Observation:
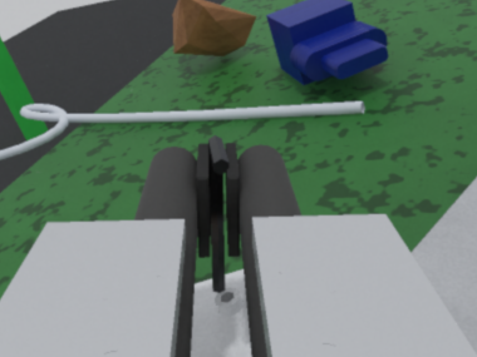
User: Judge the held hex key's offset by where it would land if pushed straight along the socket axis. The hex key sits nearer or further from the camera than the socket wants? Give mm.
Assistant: Further, 2.3 mm.
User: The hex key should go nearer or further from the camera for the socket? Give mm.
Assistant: Nearer, 2.3 mm.
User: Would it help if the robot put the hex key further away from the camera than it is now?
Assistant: No
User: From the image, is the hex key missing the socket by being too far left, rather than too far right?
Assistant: Yes
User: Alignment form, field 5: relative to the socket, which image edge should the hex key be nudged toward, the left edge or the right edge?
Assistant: Right edge
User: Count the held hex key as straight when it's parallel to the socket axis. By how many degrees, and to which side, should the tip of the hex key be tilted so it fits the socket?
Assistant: 18° to the right
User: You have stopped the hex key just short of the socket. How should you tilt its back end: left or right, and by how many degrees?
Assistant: Left, 18°
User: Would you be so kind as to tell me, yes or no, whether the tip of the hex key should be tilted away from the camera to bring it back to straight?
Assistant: Yes
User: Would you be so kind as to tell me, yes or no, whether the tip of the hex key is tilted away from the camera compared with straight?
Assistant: No
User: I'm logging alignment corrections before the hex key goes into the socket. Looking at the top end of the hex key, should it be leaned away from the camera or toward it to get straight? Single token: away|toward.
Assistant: toward
